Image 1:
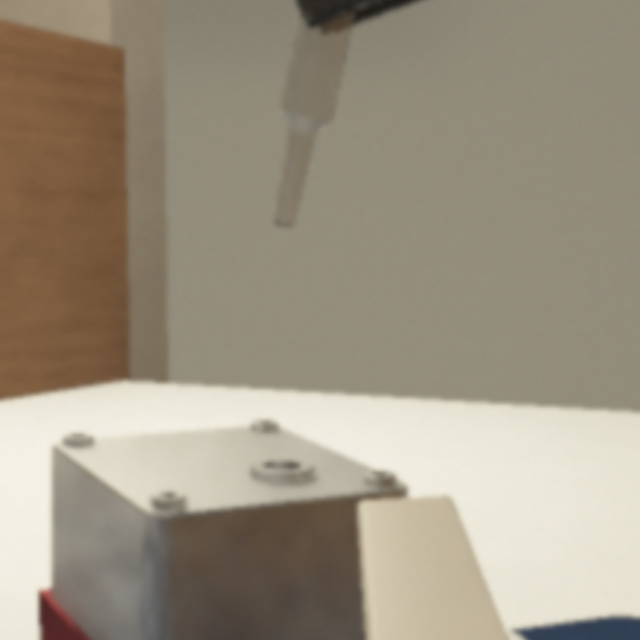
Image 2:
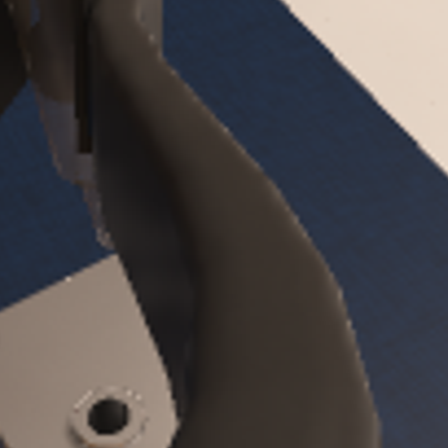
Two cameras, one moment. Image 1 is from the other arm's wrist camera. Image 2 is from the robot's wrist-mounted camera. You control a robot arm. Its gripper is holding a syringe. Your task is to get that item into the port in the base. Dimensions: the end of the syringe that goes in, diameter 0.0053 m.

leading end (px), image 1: (283, 224)
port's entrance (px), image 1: (282, 465)
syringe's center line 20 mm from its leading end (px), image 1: (304, 121)
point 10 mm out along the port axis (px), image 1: (283, 415)
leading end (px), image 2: (112, 235)
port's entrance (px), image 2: (108, 416)
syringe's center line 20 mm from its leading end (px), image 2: (94, 159)
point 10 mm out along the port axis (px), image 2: (104, 384)
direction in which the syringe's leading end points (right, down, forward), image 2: [0.00, 0.58, 0.82]
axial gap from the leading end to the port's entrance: 46.5 mm
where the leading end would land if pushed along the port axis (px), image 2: (131, 407)
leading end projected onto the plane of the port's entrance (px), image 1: (276, 460)
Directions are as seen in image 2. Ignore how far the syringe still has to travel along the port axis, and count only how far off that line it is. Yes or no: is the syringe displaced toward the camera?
No
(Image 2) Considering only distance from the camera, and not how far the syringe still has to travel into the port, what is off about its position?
It is too far from the camera
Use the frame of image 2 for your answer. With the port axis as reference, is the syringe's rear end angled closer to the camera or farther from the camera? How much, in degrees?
9 degrees closer
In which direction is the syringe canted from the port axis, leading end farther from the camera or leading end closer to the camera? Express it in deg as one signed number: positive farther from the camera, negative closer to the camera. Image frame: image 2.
9
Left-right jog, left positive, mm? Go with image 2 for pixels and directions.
4.1 mm
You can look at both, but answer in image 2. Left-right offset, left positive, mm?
-4.1 mm
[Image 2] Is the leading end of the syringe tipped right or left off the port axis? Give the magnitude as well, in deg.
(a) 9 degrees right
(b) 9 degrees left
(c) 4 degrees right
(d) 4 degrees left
c
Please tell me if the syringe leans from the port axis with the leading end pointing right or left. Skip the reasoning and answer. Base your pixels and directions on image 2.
right
